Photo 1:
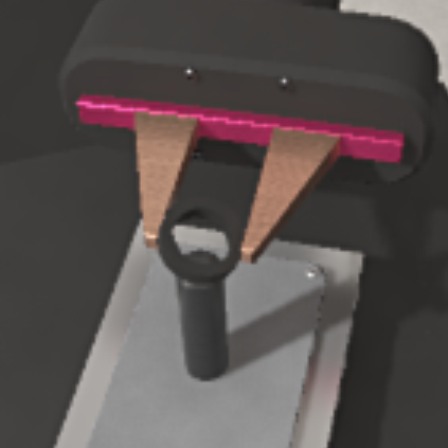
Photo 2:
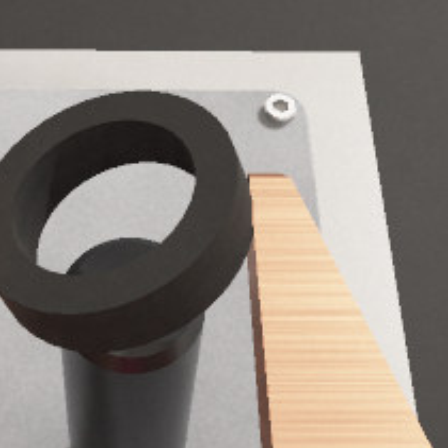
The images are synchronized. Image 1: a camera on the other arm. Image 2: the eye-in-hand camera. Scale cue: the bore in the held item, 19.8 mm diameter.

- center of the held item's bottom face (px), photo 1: (198, 245)
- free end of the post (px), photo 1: (198, 266)
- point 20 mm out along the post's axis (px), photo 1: (195, 227)
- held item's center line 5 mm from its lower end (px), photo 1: (202, 238)
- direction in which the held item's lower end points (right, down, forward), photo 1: [-0.20, 0.42, 0.89]
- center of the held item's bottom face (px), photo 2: (124, 235)
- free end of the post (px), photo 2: (131, 297)
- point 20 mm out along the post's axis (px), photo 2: (134, 209)
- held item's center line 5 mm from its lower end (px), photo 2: (108, 206)
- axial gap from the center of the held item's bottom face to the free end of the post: 12.8 mm
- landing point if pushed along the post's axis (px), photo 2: (123, 289)
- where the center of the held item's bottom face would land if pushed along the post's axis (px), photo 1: (200, 269)
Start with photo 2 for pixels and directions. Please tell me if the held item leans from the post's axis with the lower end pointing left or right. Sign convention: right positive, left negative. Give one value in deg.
19
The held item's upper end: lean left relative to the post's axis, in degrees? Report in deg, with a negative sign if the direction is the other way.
19
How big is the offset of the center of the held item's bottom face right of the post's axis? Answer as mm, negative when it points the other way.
-0.9
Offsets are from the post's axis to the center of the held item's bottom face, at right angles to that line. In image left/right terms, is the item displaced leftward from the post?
Yes
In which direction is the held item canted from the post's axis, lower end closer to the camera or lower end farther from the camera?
closer
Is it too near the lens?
No
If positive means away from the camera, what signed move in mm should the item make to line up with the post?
-1.0 mm
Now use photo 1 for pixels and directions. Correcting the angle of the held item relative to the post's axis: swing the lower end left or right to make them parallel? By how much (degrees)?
right, 16 degrees
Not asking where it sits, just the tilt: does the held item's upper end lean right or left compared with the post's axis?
right
